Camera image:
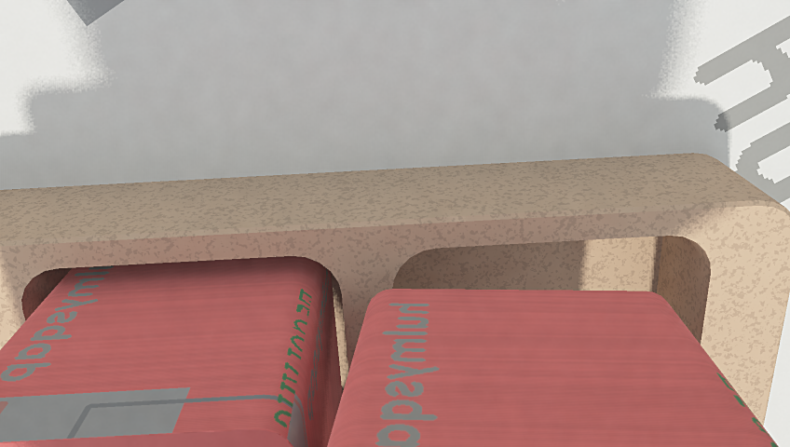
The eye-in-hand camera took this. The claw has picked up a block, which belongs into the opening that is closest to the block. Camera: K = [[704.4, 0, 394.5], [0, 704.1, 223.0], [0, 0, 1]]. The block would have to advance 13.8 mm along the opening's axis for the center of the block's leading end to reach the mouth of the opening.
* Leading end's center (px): (513, 423)
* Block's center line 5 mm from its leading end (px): (516, 440)
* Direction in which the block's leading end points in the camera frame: [0.08, -0.28, 0.96]
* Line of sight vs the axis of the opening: 38°
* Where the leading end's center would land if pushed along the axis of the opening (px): (500, 375)
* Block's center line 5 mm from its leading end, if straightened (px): (518, 444)
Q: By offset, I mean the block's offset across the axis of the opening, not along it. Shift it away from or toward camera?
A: Away
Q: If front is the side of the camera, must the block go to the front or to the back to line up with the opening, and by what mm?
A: To the back, 3 mm.
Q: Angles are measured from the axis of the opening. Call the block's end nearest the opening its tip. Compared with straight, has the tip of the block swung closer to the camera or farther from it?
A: farther
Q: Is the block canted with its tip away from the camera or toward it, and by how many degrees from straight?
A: Tip away from the camera, 9°
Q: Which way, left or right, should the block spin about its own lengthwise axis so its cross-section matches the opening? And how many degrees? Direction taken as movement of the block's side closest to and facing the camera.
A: Left, 1°
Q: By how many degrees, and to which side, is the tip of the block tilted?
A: 3° to the right
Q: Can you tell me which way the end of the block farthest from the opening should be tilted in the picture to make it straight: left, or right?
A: Right
